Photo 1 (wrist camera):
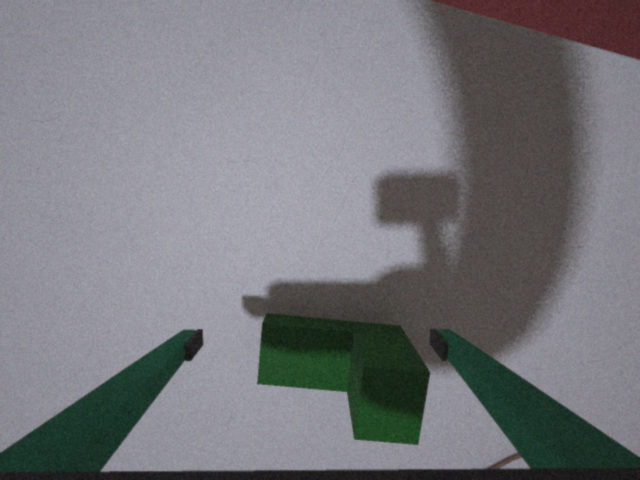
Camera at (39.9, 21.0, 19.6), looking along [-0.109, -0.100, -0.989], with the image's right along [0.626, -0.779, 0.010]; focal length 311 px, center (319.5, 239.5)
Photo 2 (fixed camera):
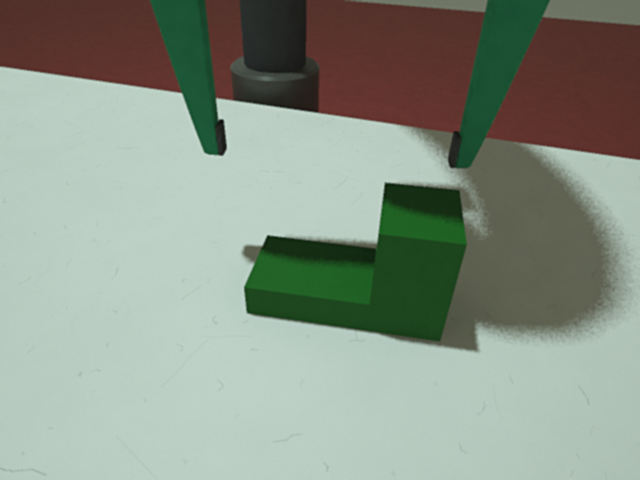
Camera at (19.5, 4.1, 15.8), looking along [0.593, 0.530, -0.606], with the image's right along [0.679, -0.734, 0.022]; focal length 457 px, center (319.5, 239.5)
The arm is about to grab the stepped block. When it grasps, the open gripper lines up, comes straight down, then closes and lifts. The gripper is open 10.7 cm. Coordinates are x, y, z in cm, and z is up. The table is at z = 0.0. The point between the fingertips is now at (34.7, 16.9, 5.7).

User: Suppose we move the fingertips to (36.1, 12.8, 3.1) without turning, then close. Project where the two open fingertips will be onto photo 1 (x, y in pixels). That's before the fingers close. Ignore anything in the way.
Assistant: (293, 338) and (482, 338)

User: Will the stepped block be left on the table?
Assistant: Yes.

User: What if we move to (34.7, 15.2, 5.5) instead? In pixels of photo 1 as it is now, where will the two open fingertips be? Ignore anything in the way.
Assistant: (233, 355) and (453, 354)

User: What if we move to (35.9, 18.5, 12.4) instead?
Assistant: (81, 385) and (508, 383)
